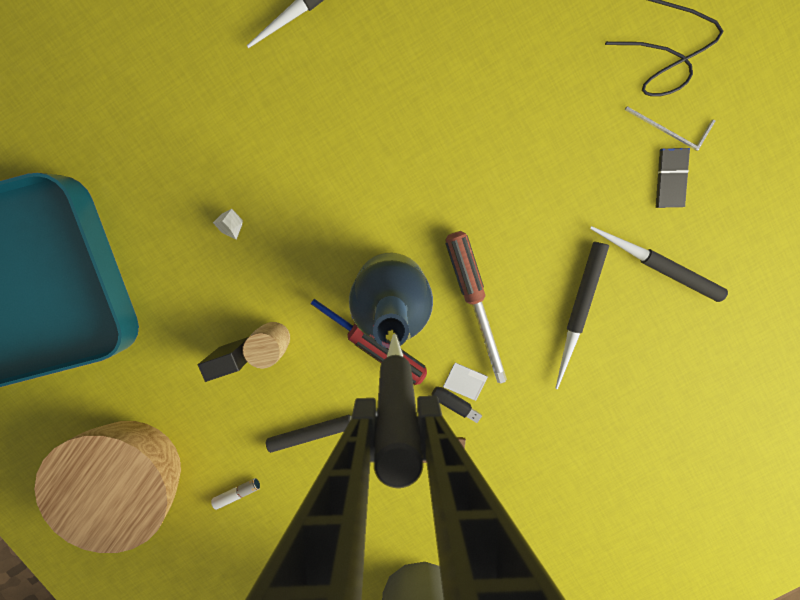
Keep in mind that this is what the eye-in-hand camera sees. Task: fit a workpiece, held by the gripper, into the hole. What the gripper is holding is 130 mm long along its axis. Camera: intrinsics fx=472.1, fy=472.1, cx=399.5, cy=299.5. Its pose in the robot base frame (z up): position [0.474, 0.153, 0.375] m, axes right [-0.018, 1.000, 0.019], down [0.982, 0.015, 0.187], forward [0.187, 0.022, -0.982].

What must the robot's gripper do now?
It's lined up and straight, so slide it straight in.
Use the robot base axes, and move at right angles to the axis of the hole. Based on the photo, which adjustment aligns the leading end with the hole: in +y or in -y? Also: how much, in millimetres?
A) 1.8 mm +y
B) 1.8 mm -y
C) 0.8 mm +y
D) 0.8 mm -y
B
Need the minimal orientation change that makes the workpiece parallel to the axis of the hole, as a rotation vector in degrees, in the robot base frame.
[0, 0, 0]
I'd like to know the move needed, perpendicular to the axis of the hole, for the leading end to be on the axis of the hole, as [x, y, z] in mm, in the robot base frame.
[0.0, -1.8, 0.0]
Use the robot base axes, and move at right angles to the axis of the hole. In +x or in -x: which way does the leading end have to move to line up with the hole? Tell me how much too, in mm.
0.0 mm
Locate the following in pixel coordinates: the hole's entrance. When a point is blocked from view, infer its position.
(391, 331)
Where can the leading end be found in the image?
(394, 335)
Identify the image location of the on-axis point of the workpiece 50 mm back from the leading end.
(395, 366)
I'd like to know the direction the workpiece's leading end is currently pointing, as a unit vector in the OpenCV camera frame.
[-0.02, -0.19, 0.98]
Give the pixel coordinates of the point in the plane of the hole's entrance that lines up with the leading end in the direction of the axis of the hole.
(394, 331)
